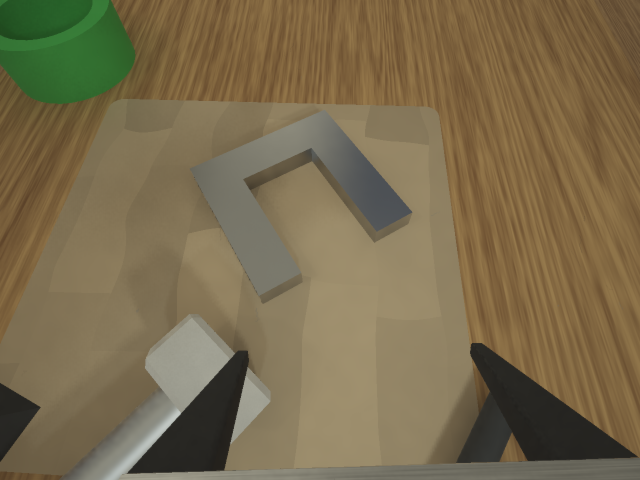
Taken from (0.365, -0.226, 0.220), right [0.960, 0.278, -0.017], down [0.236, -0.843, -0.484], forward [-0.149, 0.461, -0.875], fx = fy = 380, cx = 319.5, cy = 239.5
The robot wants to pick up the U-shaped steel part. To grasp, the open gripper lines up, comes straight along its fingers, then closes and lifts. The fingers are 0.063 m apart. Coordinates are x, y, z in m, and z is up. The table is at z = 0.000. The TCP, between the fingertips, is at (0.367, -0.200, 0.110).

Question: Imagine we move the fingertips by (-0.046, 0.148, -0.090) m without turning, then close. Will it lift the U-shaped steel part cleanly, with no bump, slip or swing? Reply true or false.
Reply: false
